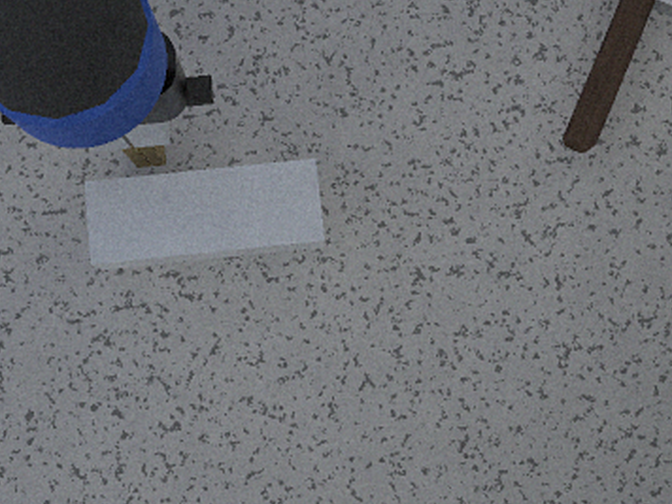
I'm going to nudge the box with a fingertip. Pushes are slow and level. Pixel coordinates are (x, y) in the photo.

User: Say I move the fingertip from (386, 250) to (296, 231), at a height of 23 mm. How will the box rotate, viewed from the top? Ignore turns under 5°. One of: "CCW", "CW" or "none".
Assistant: none
